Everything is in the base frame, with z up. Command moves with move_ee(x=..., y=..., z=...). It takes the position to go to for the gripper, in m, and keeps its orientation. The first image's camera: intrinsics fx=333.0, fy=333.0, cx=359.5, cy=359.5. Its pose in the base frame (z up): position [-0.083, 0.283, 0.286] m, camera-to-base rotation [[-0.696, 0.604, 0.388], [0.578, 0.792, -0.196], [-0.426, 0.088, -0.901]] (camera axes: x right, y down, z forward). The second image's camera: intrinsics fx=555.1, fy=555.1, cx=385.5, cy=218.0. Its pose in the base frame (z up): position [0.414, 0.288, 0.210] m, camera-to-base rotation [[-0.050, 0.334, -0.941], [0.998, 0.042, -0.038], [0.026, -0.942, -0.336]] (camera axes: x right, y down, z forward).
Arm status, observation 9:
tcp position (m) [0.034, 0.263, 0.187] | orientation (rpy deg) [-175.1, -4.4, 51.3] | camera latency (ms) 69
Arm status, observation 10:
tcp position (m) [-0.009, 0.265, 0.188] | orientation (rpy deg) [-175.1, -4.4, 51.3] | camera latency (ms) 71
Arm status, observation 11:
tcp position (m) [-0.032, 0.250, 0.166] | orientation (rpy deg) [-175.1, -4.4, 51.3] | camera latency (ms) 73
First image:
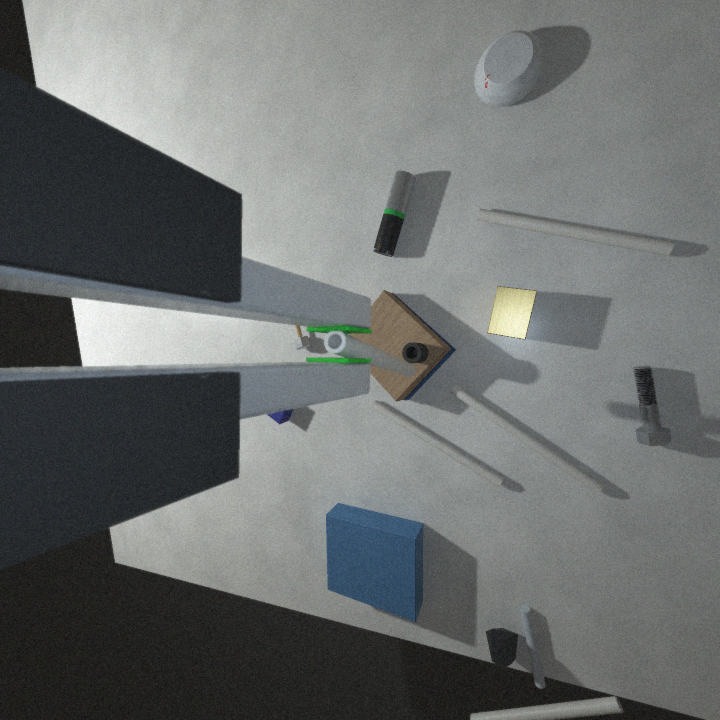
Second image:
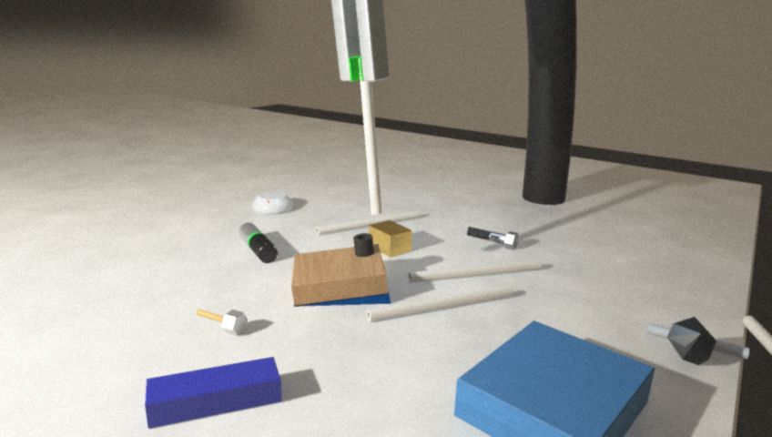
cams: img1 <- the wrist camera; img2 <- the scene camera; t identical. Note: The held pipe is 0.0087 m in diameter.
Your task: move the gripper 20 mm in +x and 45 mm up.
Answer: move_ee(x=-0.012, y=0.250, z=0.211)
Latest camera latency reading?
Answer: 73 ms
